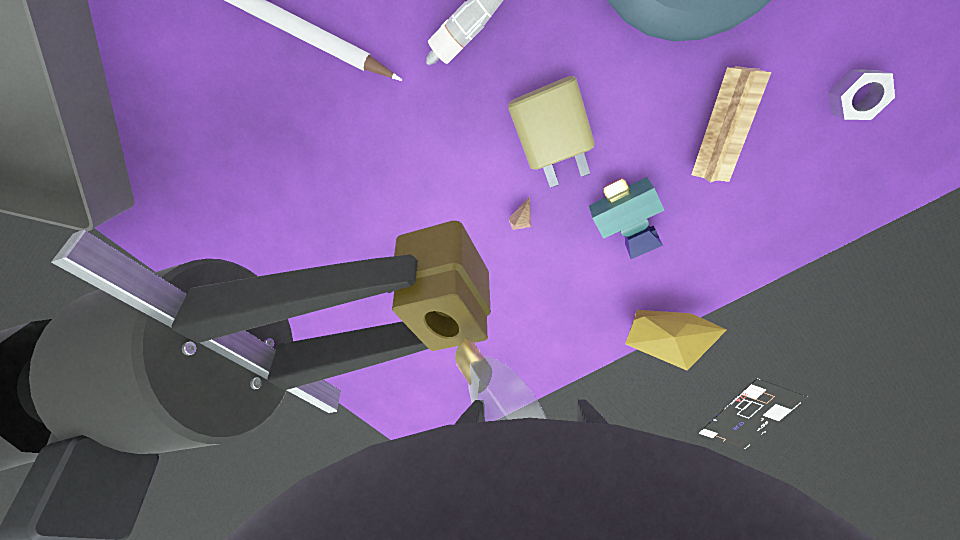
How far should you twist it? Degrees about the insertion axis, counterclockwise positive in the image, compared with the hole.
+25.6

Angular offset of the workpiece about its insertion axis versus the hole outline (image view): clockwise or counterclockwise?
clockwise

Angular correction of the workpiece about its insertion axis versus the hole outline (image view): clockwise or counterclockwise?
counterclockwise

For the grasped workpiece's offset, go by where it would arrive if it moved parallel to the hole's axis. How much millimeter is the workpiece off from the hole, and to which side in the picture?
8 mm to the right

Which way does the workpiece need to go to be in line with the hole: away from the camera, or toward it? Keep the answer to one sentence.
It needs to go toward the camera.

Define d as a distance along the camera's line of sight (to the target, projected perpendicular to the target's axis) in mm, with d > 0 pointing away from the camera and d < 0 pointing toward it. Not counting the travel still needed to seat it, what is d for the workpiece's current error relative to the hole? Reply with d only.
5

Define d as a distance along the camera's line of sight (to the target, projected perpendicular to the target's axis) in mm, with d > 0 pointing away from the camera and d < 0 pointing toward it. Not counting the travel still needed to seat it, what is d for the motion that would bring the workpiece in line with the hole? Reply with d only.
-5

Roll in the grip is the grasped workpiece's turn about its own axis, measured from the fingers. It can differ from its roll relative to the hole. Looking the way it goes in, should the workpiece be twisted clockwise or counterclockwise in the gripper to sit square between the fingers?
It should be twisted counterclockwise in the gripper.

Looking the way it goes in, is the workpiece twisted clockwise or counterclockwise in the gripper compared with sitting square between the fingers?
It's twisted clockwise in the gripper.

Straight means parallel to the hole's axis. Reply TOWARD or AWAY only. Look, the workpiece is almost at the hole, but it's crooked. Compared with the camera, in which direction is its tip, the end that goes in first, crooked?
AWAY

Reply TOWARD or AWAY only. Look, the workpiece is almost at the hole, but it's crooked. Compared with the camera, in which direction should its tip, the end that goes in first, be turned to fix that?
TOWARD

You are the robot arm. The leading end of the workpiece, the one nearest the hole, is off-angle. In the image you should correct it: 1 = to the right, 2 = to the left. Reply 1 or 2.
1

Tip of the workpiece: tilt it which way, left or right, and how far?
28.9° to the right

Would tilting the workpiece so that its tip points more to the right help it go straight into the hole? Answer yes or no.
yes
